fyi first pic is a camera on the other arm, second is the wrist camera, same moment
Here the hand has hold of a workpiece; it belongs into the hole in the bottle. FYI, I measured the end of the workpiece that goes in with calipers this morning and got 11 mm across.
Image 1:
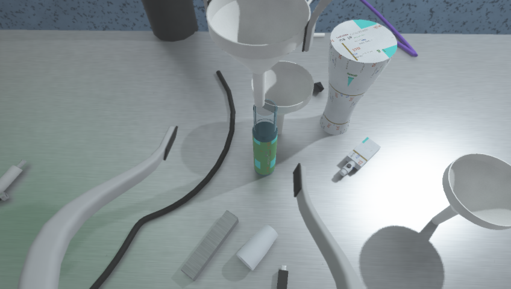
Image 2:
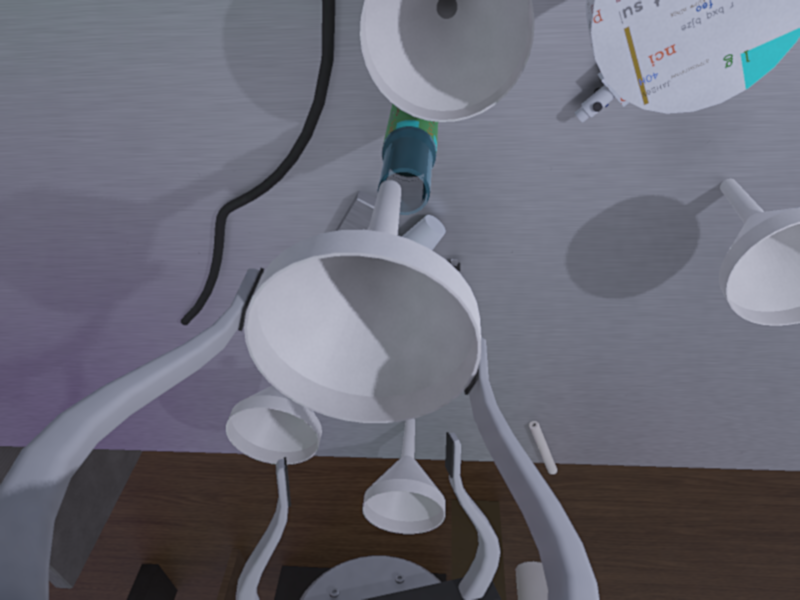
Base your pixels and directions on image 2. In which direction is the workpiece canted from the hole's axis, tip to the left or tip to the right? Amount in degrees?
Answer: 0 degrees

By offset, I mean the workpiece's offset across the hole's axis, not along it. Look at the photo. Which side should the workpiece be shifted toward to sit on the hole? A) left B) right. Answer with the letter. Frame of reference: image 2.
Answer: B

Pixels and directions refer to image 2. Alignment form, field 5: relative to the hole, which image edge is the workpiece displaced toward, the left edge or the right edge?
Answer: Left edge
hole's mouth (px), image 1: (265, 107)
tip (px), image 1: (259, 103)
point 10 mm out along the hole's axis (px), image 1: (265, 100)
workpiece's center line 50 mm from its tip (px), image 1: (258, 59)
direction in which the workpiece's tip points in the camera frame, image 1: [0.02, 0.53, 0.85]
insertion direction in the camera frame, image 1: [0.02, 0.53, 0.85]
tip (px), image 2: (390, 190)
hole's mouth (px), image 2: (403, 192)
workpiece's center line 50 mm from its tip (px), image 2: (377, 264)
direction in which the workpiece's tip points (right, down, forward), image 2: [0.07, -0.64, 0.76]
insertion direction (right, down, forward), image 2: [0.07, -0.64, 0.76]
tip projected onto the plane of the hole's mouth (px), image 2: (390, 187)
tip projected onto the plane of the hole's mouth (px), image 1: (259, 105)
